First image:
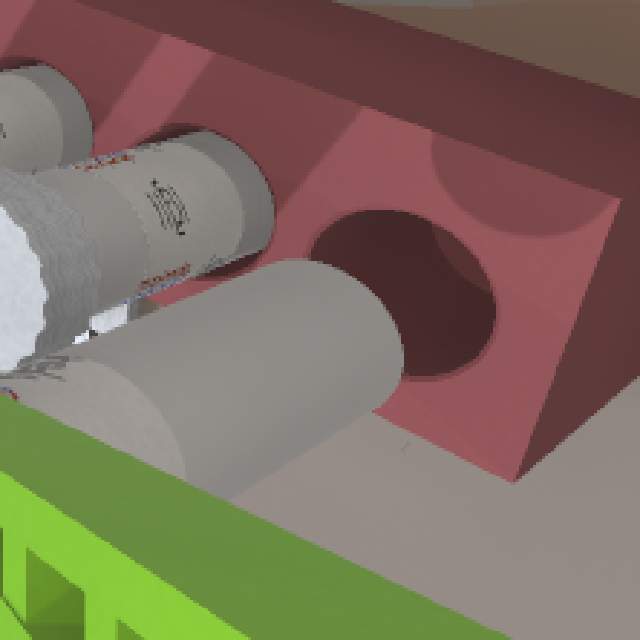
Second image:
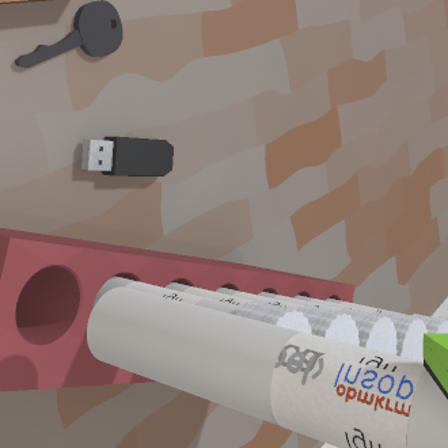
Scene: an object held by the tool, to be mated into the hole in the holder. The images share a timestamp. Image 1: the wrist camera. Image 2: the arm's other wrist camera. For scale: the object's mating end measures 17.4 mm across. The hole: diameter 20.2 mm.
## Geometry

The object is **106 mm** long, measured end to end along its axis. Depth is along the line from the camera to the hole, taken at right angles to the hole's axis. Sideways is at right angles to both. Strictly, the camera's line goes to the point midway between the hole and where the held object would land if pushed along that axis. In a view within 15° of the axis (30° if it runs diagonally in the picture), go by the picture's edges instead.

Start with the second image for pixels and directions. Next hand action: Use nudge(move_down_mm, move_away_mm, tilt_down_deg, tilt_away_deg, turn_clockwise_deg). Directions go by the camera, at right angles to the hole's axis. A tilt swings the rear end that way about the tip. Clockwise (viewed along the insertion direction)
nudge(0.4, 0.2, 0, 0, 0)
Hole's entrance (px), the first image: [395, 292]
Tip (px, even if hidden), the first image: [317, 336]
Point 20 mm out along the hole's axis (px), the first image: [332, 324]
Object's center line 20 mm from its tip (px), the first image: [241, 375]
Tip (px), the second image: [112, 323]
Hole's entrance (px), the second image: [50, 305]
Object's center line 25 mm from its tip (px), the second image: [190, 347]
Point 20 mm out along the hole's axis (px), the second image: [101, 321]
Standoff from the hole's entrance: 24.3 mm
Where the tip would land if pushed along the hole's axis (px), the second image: [50, 304]
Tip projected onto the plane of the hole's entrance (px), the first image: [395, 295]
